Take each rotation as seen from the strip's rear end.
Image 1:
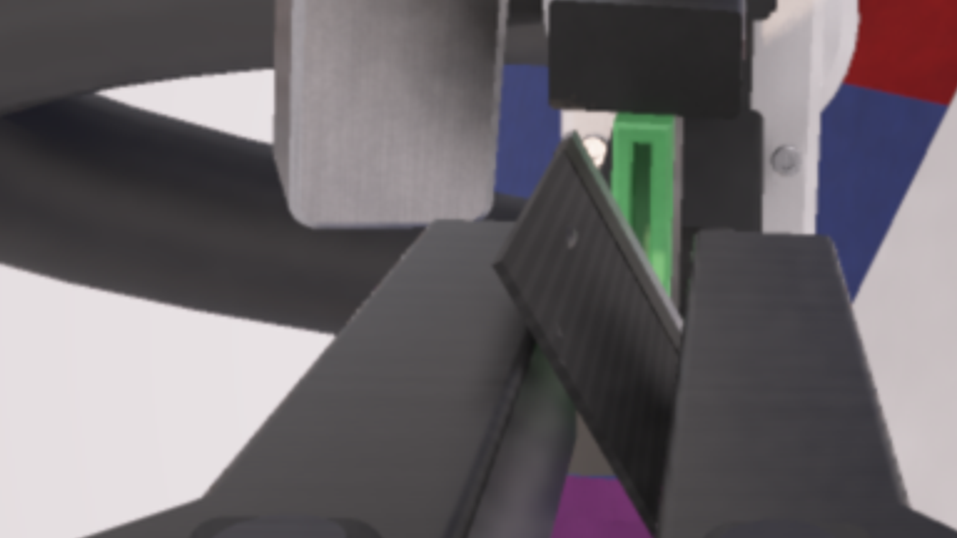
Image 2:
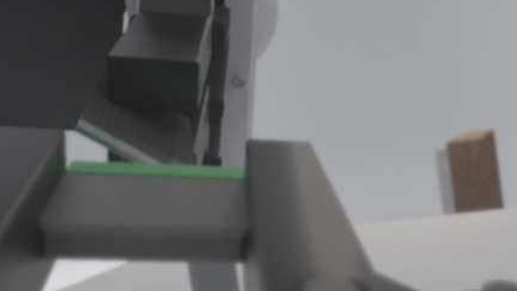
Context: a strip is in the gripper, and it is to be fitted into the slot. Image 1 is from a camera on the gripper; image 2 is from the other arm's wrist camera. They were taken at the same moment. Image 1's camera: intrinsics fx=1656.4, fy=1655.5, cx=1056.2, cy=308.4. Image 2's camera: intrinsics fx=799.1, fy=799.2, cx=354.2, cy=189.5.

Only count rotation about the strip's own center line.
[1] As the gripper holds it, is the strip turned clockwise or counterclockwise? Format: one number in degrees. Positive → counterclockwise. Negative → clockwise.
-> 29
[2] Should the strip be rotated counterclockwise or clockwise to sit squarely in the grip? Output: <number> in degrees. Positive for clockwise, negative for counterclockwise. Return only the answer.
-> 29
